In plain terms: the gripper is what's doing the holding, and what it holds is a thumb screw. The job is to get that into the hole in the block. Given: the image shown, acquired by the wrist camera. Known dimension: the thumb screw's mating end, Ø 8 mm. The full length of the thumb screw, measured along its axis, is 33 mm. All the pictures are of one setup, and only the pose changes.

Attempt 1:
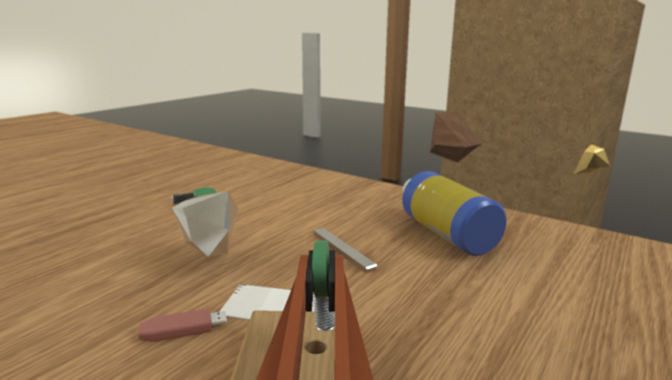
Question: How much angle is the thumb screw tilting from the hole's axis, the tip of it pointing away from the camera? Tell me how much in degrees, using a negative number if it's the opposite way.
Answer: 0
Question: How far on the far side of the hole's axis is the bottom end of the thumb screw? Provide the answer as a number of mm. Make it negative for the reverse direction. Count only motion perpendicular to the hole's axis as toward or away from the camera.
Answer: -0.4
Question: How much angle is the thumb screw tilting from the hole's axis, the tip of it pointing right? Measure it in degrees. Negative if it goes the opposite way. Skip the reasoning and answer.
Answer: 4

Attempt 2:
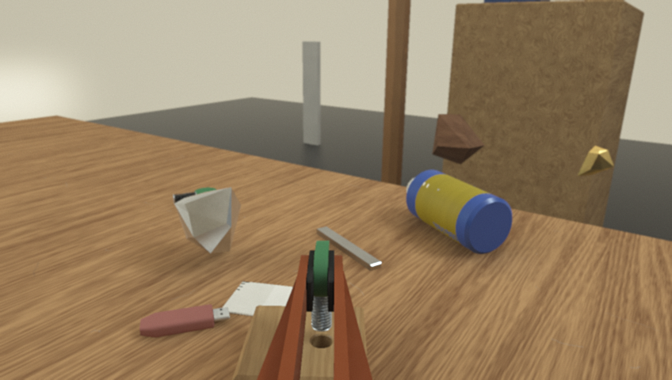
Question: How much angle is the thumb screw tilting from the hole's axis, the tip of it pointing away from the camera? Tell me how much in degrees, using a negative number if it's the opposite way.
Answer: 0
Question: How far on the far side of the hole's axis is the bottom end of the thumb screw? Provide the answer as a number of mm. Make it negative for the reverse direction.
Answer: 1.9
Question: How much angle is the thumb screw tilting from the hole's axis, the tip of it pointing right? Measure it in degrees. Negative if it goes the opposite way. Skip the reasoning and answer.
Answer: 0

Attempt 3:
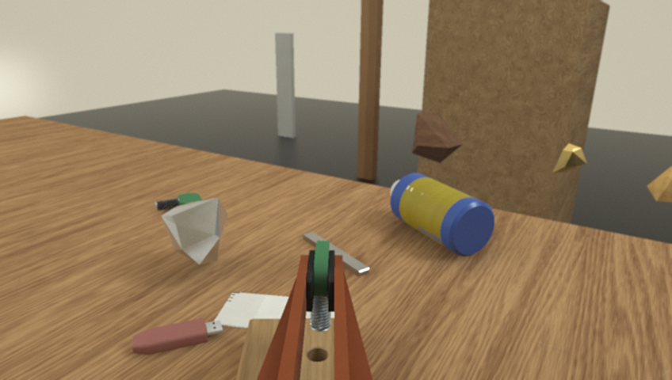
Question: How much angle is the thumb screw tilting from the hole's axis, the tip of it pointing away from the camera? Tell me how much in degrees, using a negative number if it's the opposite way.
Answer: -2
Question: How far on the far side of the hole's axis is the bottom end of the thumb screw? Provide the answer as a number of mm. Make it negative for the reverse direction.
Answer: 0.8
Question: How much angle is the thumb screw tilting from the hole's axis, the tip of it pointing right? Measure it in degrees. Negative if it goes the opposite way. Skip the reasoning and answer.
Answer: -1

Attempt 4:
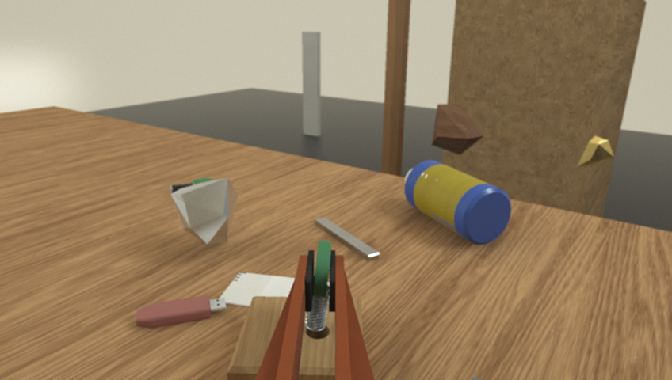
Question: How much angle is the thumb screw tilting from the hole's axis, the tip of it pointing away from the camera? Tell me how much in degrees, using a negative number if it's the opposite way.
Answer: 0
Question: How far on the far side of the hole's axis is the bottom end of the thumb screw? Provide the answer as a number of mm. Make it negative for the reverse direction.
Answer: 2.0
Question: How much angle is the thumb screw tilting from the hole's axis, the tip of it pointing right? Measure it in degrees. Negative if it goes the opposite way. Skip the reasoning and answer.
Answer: -6

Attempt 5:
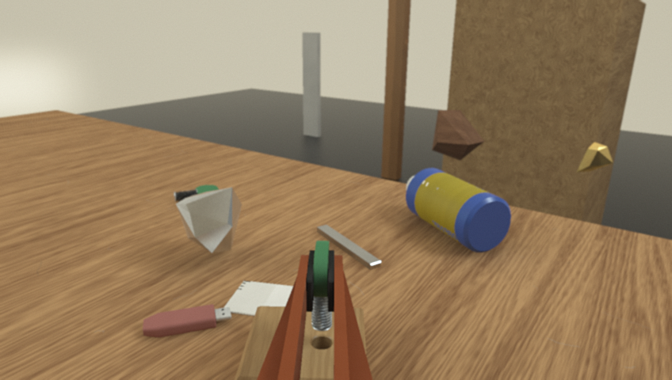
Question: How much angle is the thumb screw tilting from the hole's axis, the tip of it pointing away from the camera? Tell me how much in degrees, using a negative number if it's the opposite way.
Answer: 0
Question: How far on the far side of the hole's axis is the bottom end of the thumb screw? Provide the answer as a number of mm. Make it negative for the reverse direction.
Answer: 0.0
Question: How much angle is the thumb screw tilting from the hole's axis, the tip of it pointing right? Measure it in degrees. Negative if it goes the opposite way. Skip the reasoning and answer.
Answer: 0

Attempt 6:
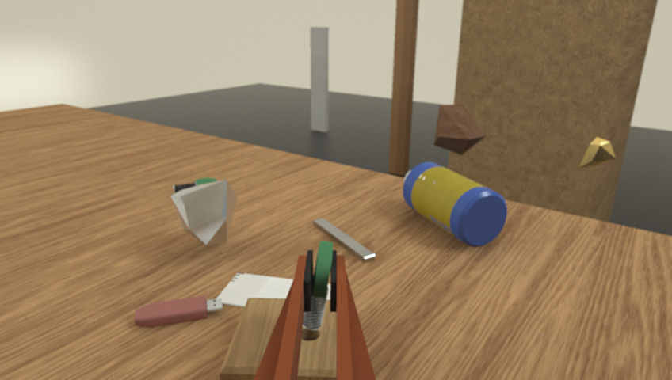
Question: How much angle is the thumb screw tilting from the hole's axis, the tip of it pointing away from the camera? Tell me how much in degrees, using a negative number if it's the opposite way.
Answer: 1
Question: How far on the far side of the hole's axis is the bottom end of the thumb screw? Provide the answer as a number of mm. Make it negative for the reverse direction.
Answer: -1.4
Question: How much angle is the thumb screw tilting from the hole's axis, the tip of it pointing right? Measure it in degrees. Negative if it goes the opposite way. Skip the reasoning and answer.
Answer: -10

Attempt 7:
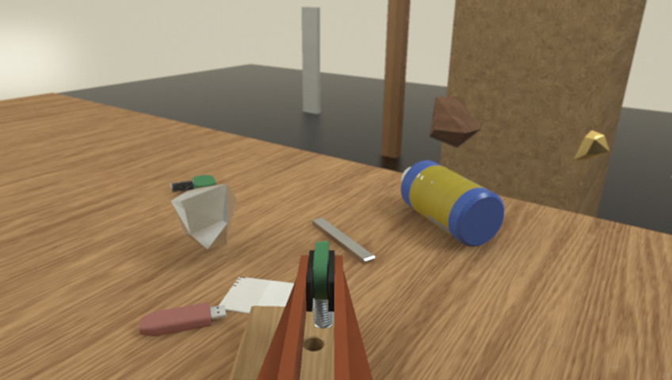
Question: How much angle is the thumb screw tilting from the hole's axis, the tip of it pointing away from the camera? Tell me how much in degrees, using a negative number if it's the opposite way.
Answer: 4
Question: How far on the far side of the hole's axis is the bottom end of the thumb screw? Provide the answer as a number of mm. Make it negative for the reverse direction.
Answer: -0.2
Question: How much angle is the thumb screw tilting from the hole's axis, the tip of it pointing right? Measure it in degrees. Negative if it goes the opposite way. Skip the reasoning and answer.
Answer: 2
